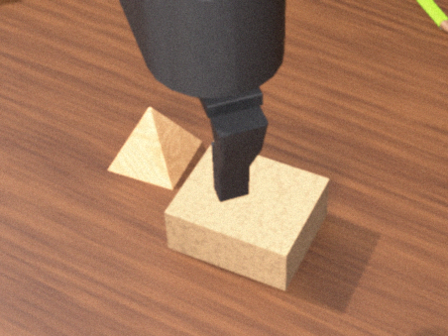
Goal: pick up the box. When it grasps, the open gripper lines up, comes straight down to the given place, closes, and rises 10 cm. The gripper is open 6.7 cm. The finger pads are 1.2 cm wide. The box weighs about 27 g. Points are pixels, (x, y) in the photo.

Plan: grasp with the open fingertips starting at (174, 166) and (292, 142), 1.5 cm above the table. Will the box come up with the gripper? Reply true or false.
false
